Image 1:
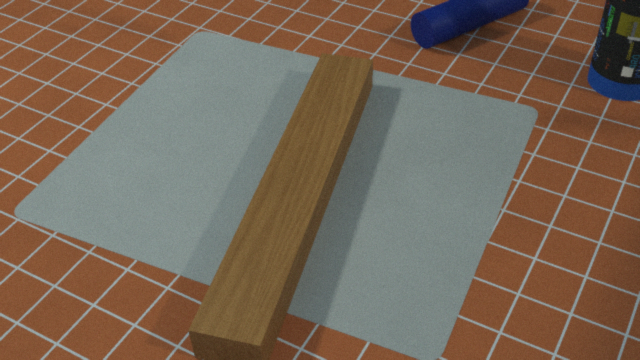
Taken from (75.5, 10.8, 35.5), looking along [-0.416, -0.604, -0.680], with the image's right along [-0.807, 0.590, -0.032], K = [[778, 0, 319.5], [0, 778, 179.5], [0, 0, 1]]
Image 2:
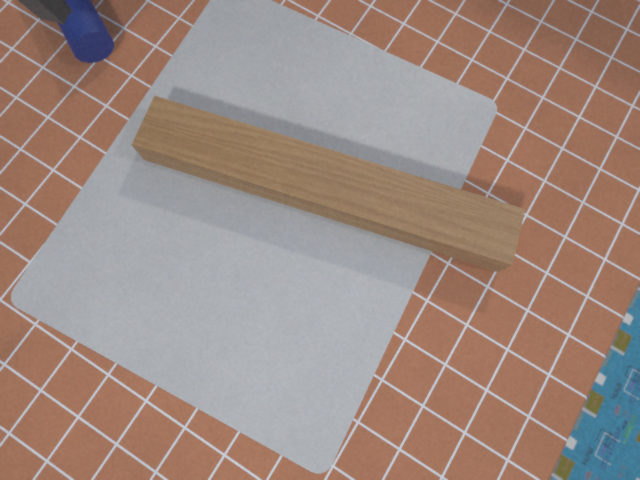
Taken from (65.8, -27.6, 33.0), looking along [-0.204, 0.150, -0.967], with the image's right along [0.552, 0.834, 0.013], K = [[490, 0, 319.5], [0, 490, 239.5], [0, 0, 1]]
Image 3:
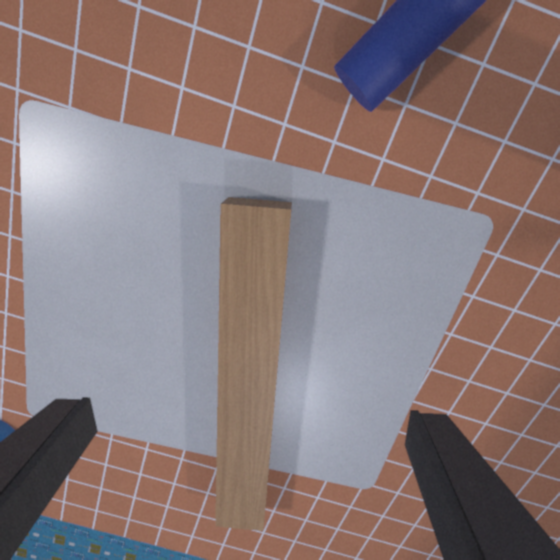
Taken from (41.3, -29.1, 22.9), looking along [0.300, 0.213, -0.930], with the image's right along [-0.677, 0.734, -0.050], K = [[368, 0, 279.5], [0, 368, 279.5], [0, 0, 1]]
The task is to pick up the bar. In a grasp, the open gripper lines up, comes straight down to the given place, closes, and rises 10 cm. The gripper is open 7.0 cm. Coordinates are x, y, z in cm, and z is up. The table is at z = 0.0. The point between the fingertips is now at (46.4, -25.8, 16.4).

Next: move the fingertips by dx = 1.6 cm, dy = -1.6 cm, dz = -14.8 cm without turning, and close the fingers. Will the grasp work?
Yes

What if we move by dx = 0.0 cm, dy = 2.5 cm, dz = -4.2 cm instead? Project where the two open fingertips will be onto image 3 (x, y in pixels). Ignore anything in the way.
(218, 371) and (422, 378)

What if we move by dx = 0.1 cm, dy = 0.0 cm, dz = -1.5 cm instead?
(122, 376) and (388, 385)

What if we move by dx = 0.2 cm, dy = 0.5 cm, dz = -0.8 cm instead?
(121, 408) and (403, 419)

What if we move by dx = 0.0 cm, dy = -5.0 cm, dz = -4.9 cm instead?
(44, 219) and (259, 222)
